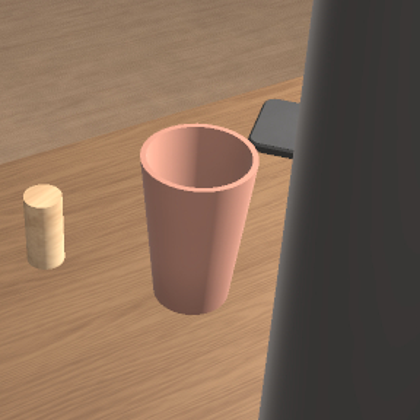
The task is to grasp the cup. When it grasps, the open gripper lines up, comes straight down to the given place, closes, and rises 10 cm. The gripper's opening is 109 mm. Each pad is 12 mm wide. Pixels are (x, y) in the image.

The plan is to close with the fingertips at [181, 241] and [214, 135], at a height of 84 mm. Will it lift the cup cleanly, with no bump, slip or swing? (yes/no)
yes
